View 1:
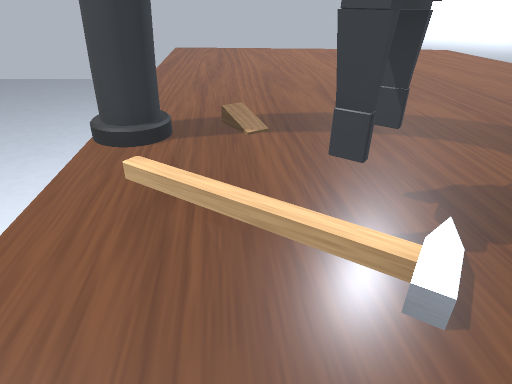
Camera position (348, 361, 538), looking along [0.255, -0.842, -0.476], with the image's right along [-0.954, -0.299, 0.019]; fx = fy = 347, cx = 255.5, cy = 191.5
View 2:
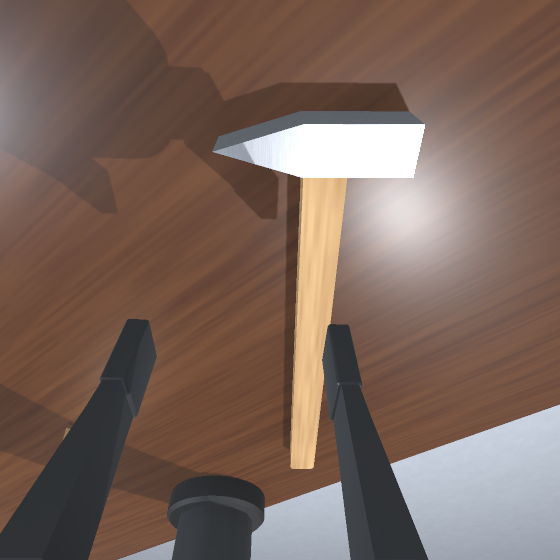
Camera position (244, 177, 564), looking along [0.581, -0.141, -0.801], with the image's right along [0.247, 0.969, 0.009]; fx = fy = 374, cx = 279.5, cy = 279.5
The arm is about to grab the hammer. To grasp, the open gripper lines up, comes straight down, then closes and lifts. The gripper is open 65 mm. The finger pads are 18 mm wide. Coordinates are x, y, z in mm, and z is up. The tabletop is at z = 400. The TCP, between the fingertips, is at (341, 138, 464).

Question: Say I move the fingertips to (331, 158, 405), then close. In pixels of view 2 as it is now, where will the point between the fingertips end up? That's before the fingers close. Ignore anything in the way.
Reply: (282, 230)

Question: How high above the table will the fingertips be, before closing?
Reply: 5 mm

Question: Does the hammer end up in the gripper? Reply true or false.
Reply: true

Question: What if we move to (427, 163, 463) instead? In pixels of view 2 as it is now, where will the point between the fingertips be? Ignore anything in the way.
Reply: (339, 446)

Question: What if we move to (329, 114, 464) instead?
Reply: (168, 329)
